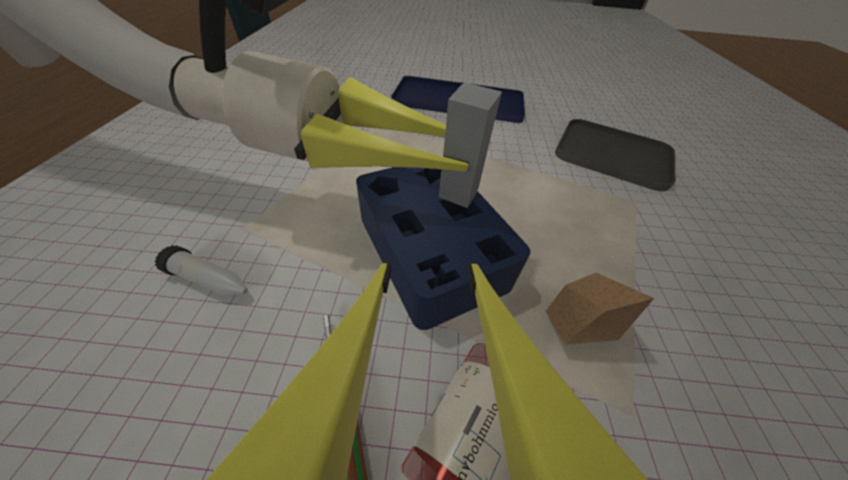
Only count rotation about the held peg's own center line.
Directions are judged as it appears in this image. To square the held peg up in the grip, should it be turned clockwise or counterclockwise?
Counterclockwise
